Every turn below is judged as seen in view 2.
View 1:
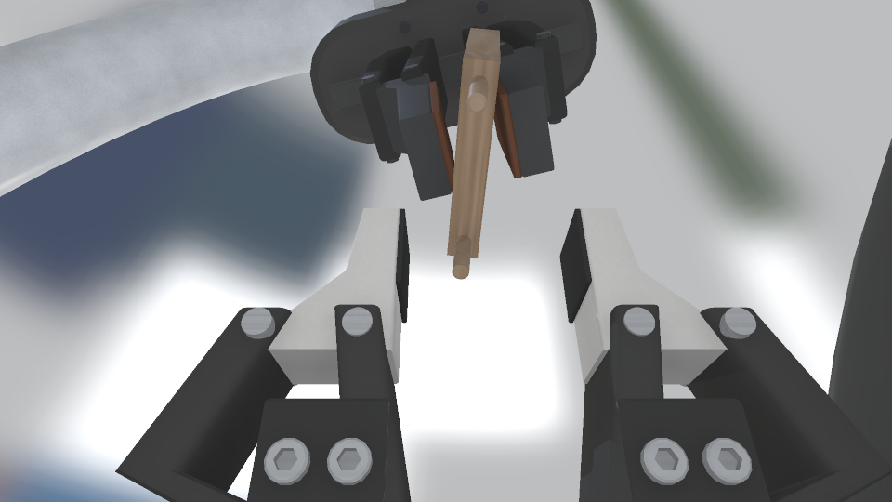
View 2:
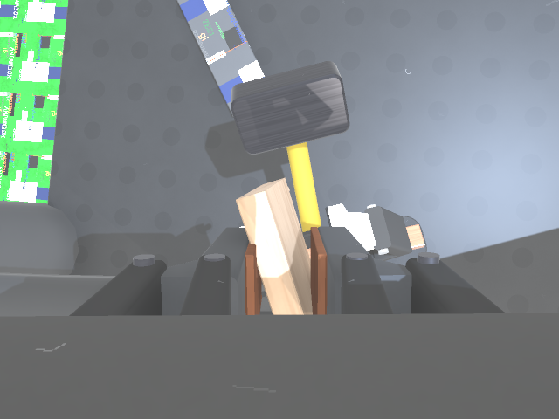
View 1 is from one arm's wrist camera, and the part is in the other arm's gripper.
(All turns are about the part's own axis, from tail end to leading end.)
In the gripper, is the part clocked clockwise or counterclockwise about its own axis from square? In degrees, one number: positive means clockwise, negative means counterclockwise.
-17
